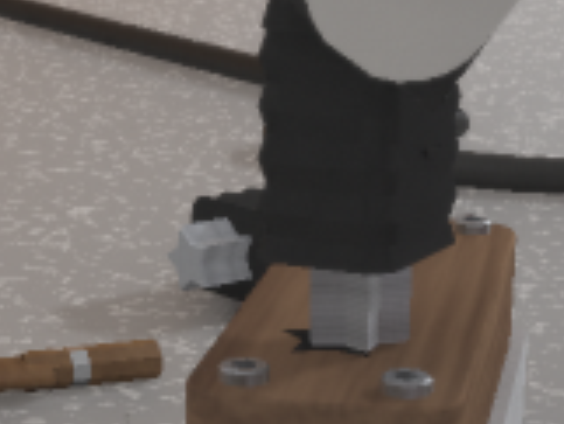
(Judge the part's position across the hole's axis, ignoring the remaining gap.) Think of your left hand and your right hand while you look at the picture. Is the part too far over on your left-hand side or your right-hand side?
It's too far over on the right-hand side.

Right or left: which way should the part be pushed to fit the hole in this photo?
It should be pushed to the left.

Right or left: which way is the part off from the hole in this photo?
It's off to the right.
